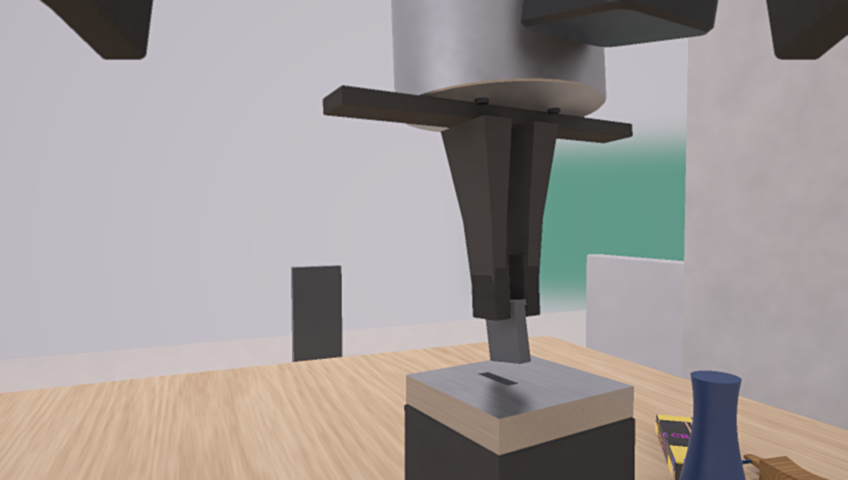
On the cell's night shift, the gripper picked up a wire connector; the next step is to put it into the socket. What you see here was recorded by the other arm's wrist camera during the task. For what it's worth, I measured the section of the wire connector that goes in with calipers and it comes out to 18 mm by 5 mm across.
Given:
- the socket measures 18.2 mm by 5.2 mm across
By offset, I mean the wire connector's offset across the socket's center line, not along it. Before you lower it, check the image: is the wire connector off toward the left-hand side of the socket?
No
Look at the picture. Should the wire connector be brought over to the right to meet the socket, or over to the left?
left
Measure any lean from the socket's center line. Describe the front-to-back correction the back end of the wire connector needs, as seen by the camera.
Leaning toward the camera
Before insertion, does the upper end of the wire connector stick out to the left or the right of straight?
left
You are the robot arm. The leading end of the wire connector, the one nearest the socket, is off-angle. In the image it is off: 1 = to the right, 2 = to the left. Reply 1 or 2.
1
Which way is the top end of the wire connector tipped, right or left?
It's tipped left.
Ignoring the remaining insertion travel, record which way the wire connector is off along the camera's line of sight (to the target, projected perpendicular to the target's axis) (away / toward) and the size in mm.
Away, 4 mm
